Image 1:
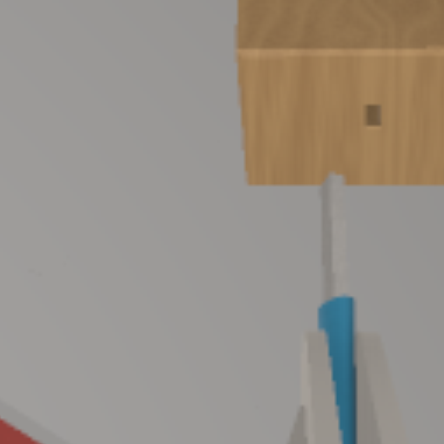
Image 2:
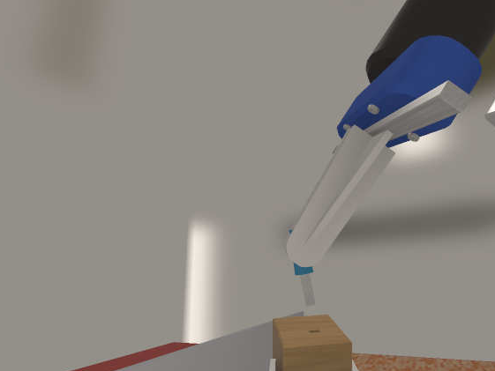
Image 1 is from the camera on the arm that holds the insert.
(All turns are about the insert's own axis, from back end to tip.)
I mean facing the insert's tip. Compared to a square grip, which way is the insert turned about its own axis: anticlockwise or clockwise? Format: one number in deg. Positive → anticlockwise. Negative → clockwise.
12.3
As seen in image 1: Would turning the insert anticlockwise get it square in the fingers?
Yes
